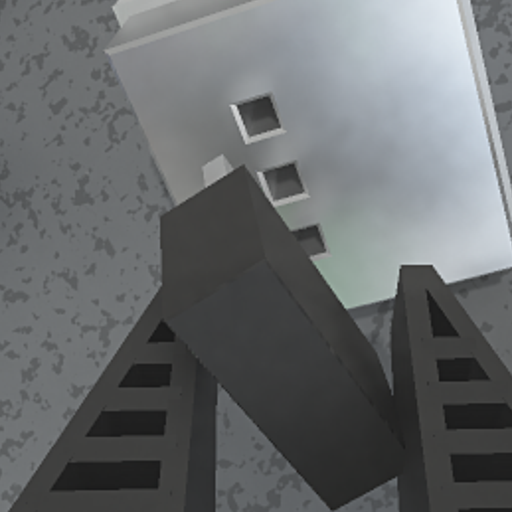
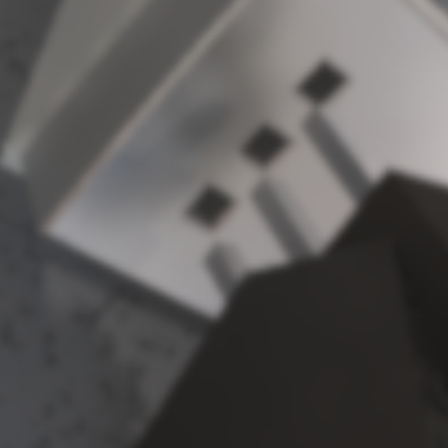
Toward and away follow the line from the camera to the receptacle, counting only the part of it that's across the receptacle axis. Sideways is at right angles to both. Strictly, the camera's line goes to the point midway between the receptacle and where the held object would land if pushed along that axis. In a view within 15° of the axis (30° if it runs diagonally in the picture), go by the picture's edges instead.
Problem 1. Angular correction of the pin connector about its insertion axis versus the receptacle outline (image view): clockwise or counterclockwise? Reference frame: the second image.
clockwise
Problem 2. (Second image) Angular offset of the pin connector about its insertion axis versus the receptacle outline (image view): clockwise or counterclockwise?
counterclockwise
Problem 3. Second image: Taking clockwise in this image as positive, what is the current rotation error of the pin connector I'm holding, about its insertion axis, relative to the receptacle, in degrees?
-12°
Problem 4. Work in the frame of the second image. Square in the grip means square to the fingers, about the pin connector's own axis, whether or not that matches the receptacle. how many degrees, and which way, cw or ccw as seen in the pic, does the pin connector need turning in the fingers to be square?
30° cw
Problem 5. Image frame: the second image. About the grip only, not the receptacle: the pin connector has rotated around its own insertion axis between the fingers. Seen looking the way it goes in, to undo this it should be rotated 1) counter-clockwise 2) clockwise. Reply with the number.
2
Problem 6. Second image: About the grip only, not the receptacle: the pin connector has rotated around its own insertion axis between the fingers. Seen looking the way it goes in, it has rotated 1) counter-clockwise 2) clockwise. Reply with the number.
1
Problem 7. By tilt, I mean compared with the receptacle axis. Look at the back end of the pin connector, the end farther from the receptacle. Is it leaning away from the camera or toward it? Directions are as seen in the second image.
Away
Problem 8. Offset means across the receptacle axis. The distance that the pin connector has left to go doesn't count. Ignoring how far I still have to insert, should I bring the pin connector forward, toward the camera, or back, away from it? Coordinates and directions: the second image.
I should bring it back.
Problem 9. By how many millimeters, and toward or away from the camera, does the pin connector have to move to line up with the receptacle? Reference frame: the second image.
2.8 mm away from the camera.
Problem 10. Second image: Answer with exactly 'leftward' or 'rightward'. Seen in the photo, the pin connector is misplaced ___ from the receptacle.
leftward
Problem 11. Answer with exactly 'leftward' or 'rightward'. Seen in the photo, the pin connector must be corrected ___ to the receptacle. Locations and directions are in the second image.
rightward
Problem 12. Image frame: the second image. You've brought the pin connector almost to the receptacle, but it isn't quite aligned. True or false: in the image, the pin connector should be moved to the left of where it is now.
False
